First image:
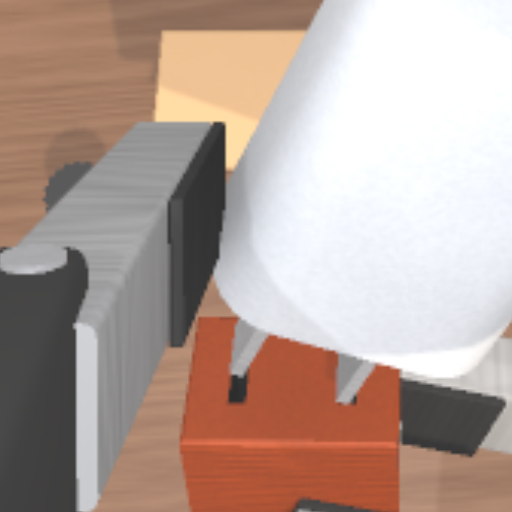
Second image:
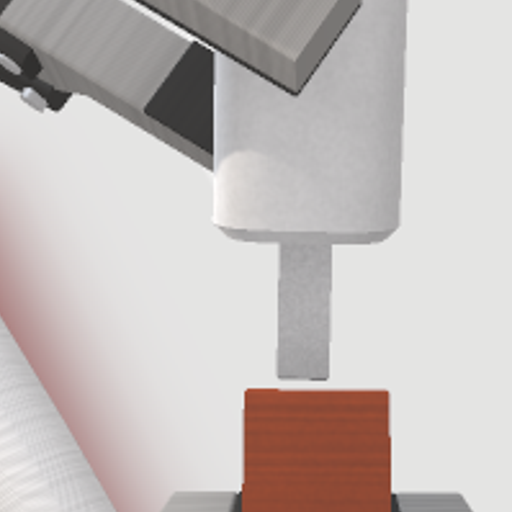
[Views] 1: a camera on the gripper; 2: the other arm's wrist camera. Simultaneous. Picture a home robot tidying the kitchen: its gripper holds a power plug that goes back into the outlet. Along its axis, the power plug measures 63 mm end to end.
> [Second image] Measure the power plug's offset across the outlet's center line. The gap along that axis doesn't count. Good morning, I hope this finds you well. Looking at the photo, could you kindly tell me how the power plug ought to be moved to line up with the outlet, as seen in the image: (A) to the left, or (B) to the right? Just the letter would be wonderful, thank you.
B

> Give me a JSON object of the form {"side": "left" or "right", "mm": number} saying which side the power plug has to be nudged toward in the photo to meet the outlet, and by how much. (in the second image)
{"side": "right", "mm": 2}

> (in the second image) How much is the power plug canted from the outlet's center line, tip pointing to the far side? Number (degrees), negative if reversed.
24

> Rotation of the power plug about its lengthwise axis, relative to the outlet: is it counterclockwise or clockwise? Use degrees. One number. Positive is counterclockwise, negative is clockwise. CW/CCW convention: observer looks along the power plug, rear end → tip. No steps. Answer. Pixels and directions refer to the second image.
0
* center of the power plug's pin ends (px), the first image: [290, 366]
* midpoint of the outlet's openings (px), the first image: [293, 377]
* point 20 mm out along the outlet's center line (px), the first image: [284, 269]
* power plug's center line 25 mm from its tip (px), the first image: [375, 233]
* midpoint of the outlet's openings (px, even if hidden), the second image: [316, 403]
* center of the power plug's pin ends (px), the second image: [303, 366]
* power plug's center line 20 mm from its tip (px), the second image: [307, 208]
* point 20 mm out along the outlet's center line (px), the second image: [316, 248]
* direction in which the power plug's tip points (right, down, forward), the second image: [-0.02, 0.99, 0.15]
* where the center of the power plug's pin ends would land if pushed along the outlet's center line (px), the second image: [303, 403]
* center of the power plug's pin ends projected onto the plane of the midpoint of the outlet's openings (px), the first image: [292, 390]
